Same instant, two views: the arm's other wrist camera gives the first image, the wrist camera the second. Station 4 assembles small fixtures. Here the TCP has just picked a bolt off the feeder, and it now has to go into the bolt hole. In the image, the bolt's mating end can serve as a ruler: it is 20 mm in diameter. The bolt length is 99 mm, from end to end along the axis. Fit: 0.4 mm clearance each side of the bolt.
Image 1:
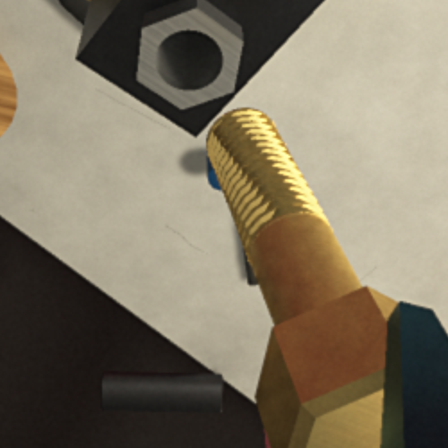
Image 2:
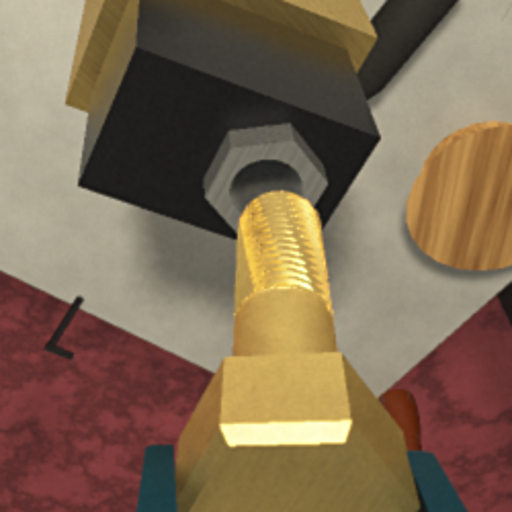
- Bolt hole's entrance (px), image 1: (189, 61)
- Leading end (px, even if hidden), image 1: (240, 138)
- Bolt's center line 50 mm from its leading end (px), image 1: (295, 256)
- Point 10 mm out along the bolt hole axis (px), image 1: (188, 77)
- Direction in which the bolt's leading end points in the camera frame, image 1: [-0.20, -0.56, 0.80]
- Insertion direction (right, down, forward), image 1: [-0.01, -0.61, 0.79]
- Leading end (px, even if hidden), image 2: (279, 226)
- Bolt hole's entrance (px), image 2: (265, 190)
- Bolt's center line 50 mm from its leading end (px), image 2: (283, 336)
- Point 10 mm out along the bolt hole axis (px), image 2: (269, 209)
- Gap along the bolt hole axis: 38.1 mm
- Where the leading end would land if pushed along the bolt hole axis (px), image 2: (265, 147)
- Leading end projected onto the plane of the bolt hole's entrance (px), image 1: (235, 69)

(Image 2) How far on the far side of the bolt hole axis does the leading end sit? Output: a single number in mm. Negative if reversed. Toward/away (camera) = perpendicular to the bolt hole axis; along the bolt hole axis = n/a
-14.2

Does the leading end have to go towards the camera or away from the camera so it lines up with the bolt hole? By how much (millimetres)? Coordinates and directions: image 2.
Away, 14.2 mm

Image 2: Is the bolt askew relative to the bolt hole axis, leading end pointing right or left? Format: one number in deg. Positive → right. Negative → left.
3

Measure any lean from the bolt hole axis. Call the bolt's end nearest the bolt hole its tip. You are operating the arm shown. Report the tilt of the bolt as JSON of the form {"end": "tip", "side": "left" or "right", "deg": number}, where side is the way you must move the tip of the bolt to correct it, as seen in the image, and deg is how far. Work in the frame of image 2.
{"end": "tip", "side": "left", "deg": 3}

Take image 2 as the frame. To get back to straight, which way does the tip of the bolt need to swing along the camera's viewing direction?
Toward the camera
